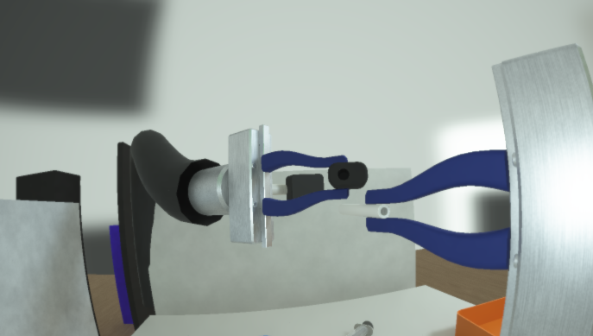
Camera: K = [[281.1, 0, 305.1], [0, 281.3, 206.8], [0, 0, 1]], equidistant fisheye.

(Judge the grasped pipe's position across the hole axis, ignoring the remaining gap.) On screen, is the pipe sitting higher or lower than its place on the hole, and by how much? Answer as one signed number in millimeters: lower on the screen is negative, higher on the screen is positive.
-24 mm

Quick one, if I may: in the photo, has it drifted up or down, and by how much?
Down, 24 mm

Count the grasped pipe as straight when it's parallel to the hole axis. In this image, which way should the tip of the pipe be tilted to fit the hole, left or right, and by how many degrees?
Right, 24 degrees
